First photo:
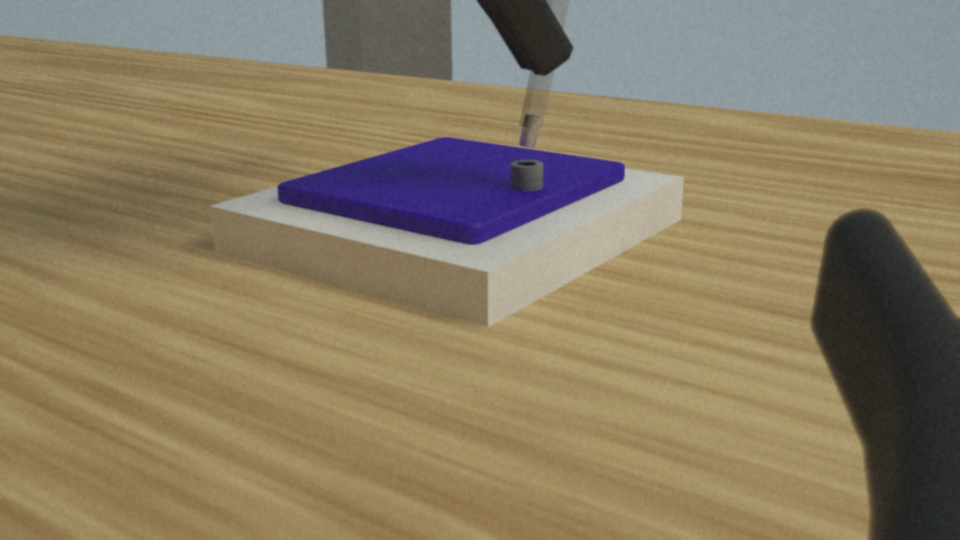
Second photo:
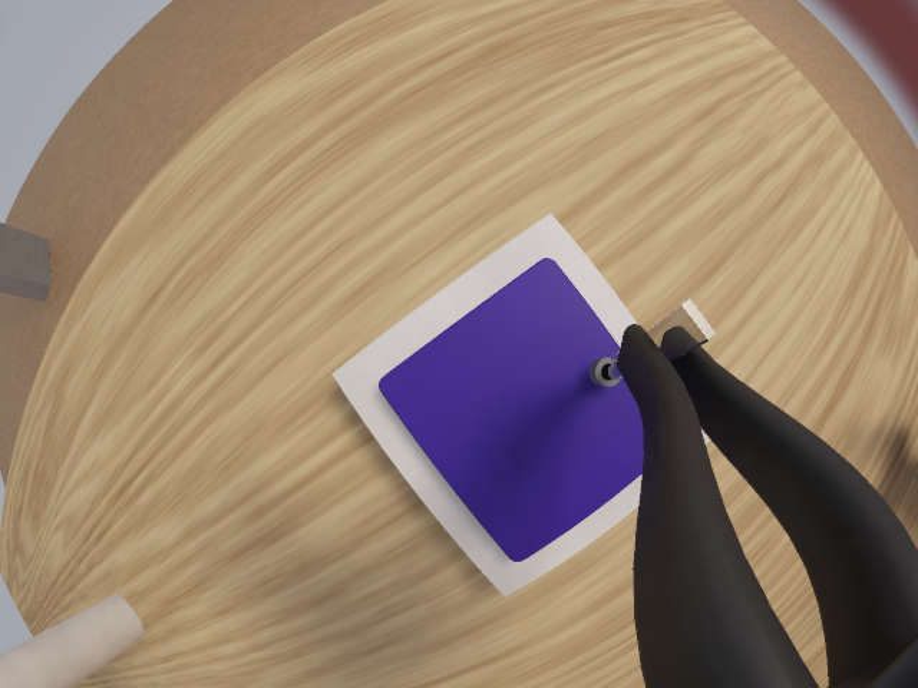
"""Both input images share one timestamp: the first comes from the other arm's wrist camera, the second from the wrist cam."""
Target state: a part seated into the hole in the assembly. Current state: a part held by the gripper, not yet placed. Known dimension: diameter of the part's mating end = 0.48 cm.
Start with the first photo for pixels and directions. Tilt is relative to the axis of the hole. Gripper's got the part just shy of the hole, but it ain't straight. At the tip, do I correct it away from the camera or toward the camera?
Away
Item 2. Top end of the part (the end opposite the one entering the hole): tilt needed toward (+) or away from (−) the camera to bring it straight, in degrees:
3°
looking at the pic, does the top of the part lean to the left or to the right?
right
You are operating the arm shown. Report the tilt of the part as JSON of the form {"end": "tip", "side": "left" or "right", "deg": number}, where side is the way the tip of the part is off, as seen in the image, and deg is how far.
{"end": "tip", "side": "left", "deg": 11}
